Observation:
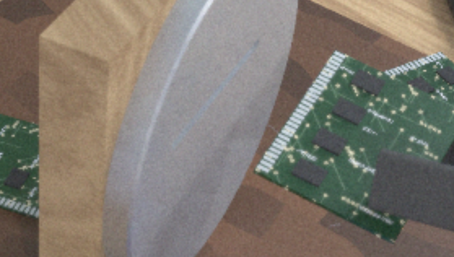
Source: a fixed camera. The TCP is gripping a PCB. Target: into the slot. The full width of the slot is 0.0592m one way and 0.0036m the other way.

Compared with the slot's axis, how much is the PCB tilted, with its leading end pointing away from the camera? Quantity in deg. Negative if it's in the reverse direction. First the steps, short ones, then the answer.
If it were straight, the PCB would be seen about 76° from end-on
It's seen about 82° from end-on
Its rear end leans 82 - 76 = 6° away from the camera, so its leading end points towards the camera
Answer: -6

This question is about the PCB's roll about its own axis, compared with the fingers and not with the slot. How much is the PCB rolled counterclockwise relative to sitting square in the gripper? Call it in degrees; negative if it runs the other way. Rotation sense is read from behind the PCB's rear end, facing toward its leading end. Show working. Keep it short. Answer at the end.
Across its leading end, its midline runs from (254, 169) to (333, 52)
Square in the fingers, that would run from (266, 138) to (321, 83)
So it's rolled about 26° counterclockwise
Answer: 26

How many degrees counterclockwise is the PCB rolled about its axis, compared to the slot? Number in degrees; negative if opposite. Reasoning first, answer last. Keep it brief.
Across its leading end, its midline runs from (254, 169) to (333, 52)
Matched to the slot, that would run from (257, 161) to (330, 60)
So it's rolled about 8° counterclockwise
Answer: 8

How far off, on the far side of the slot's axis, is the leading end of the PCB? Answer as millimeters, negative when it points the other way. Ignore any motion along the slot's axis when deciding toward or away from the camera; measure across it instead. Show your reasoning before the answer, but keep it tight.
Leading end at (295, 109), slot at (217, 92)
Gap along the axis ≈ 21.7 mm
Pushed straight in, it lands at (231, 85)
Its miss has a component of 10.5 px away from the camera
Scale that way ≈ 0.93 px/mm
Offset = 10.5 / 0.93 = 11.3 mm
Answer: 11.3

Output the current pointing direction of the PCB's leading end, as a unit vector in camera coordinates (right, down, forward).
[-0.84, -0.46, 0.30]

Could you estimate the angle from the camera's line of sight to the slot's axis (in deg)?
73
